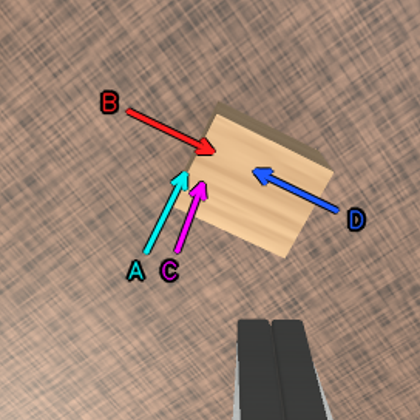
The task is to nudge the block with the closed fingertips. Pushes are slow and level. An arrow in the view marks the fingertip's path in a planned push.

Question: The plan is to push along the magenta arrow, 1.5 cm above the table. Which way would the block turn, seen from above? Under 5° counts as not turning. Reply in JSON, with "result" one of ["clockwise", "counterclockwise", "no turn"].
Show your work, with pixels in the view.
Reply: The push goes from (177, 251) to (202, 184).
In the view, it goes mostly up.
The center of mass is at (250, 176).
The push's line passes left of the center of mass.
Pushing up, left of the center of mass, turns it clockwise.
Answer: {"result": "clockwise"}
